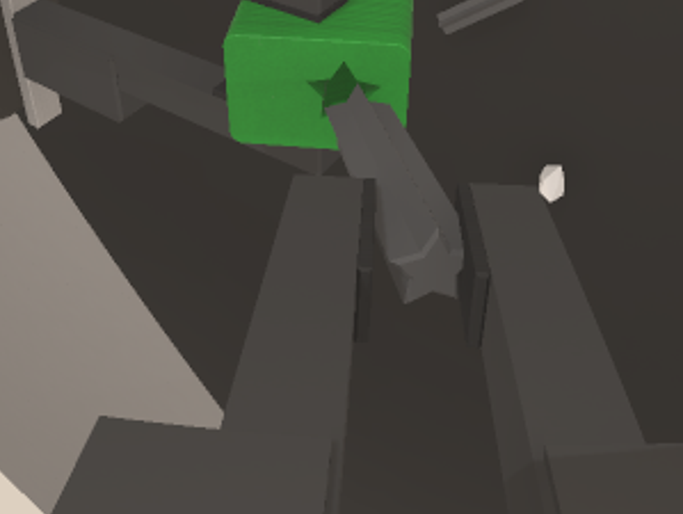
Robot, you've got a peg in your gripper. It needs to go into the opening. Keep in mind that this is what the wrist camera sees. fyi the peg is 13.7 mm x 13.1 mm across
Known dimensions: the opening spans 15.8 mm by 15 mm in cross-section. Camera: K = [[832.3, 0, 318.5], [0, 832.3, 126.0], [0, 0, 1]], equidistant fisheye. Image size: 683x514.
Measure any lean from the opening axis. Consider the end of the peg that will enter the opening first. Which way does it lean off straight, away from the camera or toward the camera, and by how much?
Away from the camera, 14.7°
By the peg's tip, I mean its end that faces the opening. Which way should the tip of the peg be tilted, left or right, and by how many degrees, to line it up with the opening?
Right, 14.1 degrees
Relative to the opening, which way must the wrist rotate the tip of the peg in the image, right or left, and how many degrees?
Right, 14.1 degrees
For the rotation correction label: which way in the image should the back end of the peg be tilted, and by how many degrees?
Left, 14.1°
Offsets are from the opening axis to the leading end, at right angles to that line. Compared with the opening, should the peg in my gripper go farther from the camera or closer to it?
It should go closer to the camera.
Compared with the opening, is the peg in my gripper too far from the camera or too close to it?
It's too far from the camera.
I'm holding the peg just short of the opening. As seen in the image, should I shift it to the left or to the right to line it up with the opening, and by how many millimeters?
To the left, 3.3 mm
